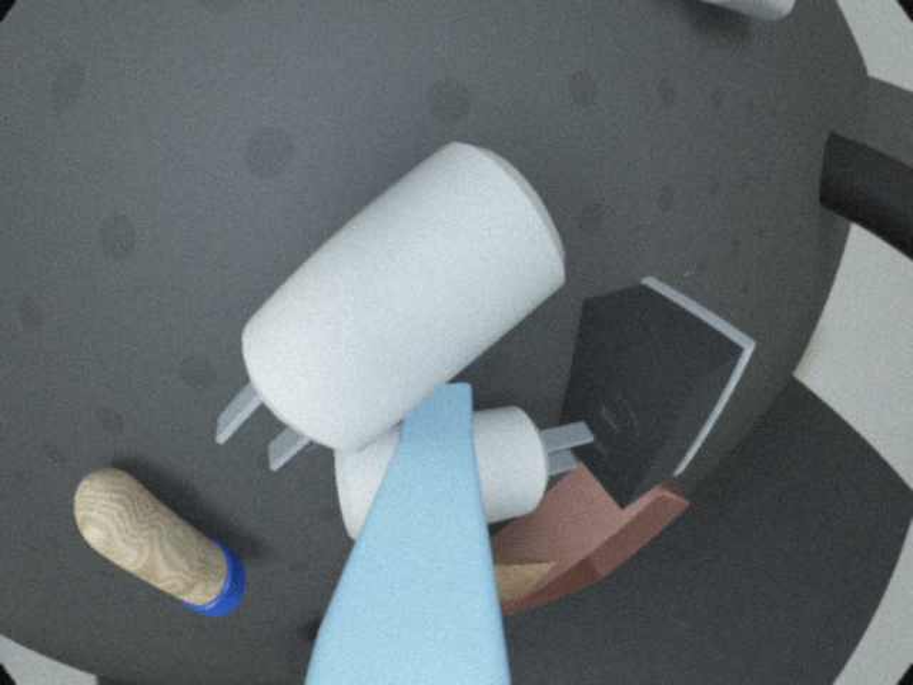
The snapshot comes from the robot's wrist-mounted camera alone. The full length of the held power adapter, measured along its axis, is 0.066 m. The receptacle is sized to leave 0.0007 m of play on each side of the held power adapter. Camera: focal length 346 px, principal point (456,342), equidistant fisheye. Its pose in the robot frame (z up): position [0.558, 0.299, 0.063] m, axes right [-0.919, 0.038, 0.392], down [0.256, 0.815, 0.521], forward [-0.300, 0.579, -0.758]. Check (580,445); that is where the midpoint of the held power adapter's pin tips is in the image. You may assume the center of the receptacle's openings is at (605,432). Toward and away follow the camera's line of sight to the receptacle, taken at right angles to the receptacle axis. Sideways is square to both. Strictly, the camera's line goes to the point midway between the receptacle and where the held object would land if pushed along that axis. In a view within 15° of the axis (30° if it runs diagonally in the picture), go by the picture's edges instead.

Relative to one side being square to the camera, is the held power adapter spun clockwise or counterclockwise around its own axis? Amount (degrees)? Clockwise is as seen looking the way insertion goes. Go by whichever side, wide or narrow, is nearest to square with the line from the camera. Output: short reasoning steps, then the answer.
Across its tip, its midline runs from (575,437) to (585,453)
Square to the camera, that would run from (578,434) to (583,455)
So it's rolled about 32° counterclockwise
Final answer: 32° counterclockwise
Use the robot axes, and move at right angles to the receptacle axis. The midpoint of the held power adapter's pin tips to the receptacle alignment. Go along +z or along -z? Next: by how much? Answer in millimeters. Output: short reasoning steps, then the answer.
Move toward the bottom of the picture ≈ 0.0 mm, along [0.00, 0.46, 0.89]
Move to the far side ≈ -1.0 mm, along [0.00, 0.89, -0.46]
z: 0.0 × 0.89 + -1.0 × -0.46 = 0.5 mm
Final answer: 0.5 mm +z
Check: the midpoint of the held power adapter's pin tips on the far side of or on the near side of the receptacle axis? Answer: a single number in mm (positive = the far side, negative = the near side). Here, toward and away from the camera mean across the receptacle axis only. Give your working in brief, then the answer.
Tip at (580,445), receptacle at (605,432)
Gap along the axis ≈ 9.2 mm
Pushed straight in, it lands at (603,433)
Its miss has a component of 1.9 px to the far side
Scale that way ≈ 1.88 px/mm
Offset = 1.9 / 1.88 = 1.0 mm
Final answer: 1.0
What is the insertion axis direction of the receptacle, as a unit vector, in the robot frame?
[-1.00, 0.00, 0.00]
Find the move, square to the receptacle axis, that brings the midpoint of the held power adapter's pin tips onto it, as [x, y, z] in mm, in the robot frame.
[0.0, -0.9, 0.5]
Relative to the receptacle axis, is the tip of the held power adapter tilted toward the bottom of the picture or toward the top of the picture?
down
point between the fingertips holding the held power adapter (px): (444,453)
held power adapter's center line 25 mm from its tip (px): (503,463)
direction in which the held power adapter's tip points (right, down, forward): [0.96, -0.07, 0.28]
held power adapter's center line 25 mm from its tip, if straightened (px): (506,479)
